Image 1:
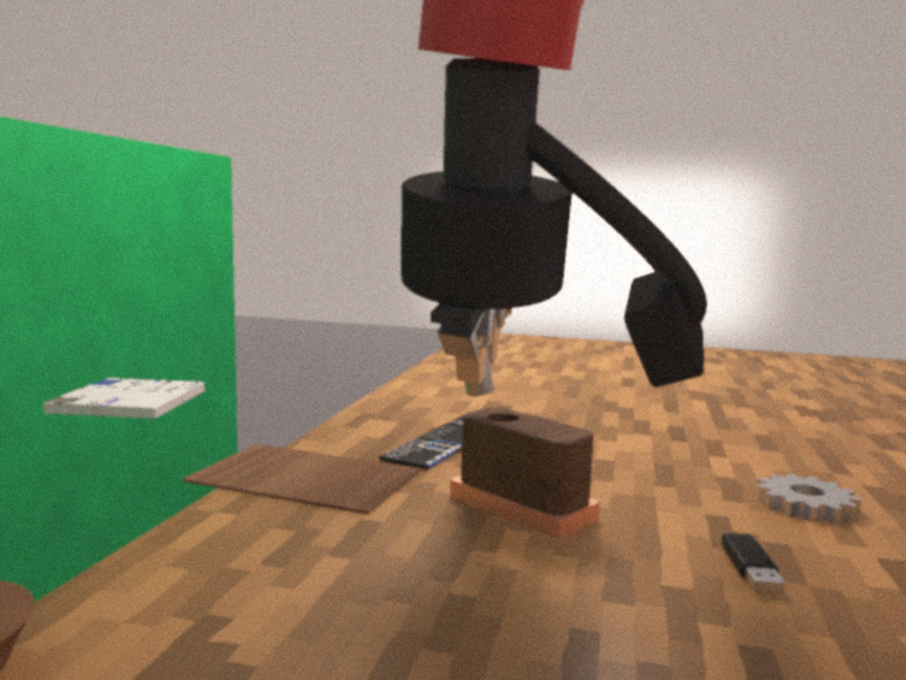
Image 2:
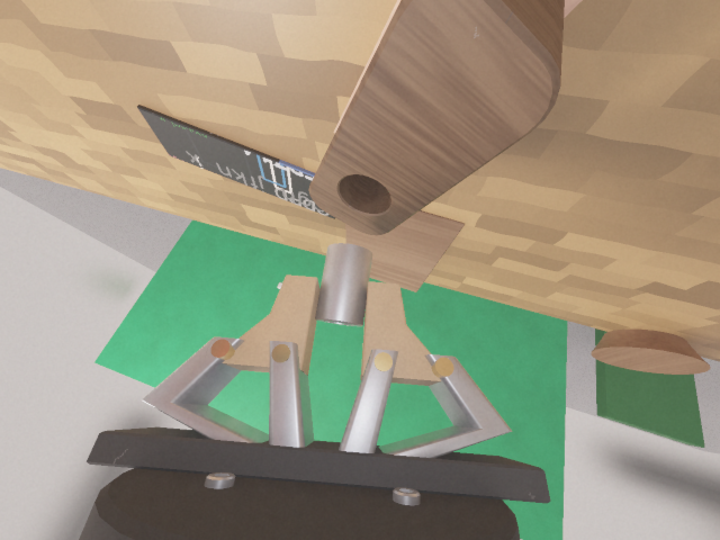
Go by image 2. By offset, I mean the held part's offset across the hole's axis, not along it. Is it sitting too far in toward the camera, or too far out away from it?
Too far out away from it

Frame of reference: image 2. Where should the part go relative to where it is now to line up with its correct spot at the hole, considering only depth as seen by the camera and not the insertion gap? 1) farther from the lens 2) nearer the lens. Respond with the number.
2

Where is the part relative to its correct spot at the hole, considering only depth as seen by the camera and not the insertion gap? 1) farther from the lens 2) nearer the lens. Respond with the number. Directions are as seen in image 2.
1

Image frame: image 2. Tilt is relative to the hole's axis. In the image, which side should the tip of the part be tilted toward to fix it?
Right

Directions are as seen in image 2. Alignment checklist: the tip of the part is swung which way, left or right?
left

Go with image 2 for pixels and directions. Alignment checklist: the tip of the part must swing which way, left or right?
right

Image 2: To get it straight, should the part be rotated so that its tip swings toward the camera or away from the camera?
Away from the camera

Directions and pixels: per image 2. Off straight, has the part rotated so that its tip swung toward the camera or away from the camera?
Toward the camera

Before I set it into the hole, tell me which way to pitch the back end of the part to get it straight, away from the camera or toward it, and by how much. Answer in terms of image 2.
Toward the camera by 7.4°
